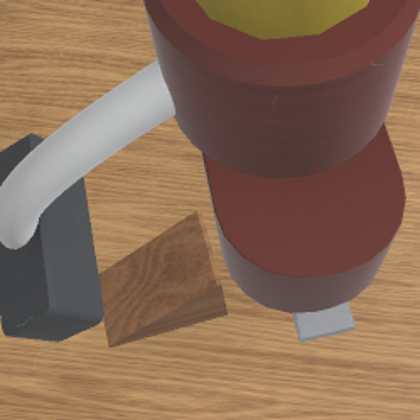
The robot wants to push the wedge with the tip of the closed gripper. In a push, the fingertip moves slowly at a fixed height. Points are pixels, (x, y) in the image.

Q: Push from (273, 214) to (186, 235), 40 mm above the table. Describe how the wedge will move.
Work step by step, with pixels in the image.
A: In the image, it goes mostly left.
The center of mass is at (174, 281). Projected to the push's height, it's at (167, 265).
The push's line passes above the center of mass.
Pushing left, above the center of mass, turns it counterclockwise.
Answer: It slides, and turns counterclockwise by about 10° (seen from above).
